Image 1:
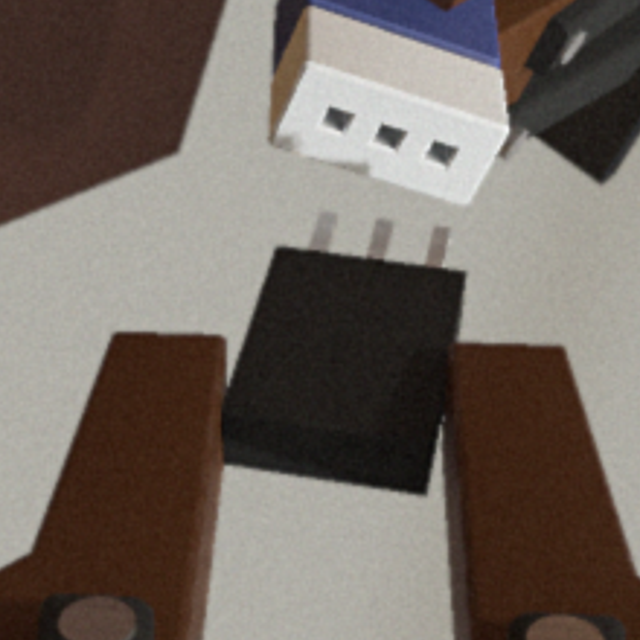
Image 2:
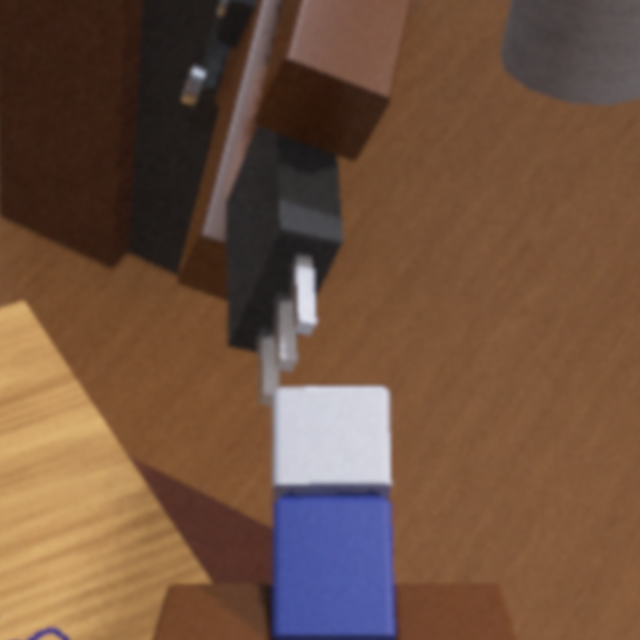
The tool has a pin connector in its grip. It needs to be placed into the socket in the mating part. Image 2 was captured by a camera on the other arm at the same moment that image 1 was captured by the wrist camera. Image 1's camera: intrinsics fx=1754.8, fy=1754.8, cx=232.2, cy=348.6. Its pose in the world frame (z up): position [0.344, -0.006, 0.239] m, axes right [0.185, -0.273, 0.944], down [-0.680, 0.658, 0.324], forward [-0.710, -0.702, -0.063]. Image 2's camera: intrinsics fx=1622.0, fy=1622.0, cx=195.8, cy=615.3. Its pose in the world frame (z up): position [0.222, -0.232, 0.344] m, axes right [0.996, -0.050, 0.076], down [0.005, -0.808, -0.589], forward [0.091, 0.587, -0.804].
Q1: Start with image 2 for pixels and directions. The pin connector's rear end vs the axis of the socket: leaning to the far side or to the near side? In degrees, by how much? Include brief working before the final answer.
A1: Leading end at [286, 365]
20 mm back along its center line: [280, 213]
If it were straight, that would be at [286, 188]
The difference has a component of 22.8 px to the far side
At about 6.45 px/mm, that's 22.8 / 6.45 = 3.5 mm
Its rear end leans asin(3.5 / 20) = 10° that way, so its leading end points to the near side
Final answer: 10 deg to the far side
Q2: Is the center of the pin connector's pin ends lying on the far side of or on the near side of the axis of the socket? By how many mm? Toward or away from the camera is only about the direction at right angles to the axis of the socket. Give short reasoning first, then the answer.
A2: Image 2: leading end at [286, 365], socket at [329, 442]
Image 1: leading end at [384, 225], socket at [387, 138]
Let g be the gap along the axis, d the offset away from image 2's camera, and s the offset to the right in image 2
s ≈ -3.9 mm
In image 2 it looks 7.2 mm out along the axis: 0.87 g - 0.49 d - 0.01 s = 7.2
In image 1 it looks -0.5 mm across the axis (right is positive): -0.91 d + 0.42 s = -0.5
Solving: g = 7.5 mm, d = -1.3 mm
Final answer: 1.3 mm to the near side
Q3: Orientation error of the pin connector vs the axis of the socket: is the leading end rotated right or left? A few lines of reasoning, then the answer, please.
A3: Leading end at [286, 365]
20 mm back along its center line: [280, 213]
If it were straight, that would be at [286, 188]
The difference has a component of 6.6 px left
At about 10.23 px/mm, that's 6.6 / 10.23 = 0.6 mm
Its rear end leans asin(0.6 / 20) = 2° that way, so its leading end points right
Final answer: Right
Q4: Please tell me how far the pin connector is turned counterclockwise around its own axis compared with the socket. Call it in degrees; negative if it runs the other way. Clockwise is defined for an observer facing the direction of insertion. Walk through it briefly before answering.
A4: Across its leading end, its midline runs from [278, 363] to [294, 366]
Matched to the socket, that would run from [278, 365] to [294, 364]
So it's rolled about 20° counterclockwise
Final answer: 20
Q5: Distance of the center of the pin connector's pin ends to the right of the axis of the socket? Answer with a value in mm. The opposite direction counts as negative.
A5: -3.9
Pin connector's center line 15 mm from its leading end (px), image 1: [356, 332]
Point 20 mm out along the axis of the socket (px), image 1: [392, 281]
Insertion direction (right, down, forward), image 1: [0.04, -0.68, 0.73]
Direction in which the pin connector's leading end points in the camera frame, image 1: [0.22, -0.64, 0.74]
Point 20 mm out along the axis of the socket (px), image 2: [327, 259]
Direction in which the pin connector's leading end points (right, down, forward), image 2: [0.00, 0.83, -0.55]
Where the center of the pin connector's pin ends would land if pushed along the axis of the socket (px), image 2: [286, 437]
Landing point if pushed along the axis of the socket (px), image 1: [383, 174]
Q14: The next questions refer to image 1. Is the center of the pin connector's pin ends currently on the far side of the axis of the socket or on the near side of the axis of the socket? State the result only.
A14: Far side
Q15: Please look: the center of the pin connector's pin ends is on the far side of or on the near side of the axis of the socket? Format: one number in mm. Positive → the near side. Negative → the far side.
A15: -4.0
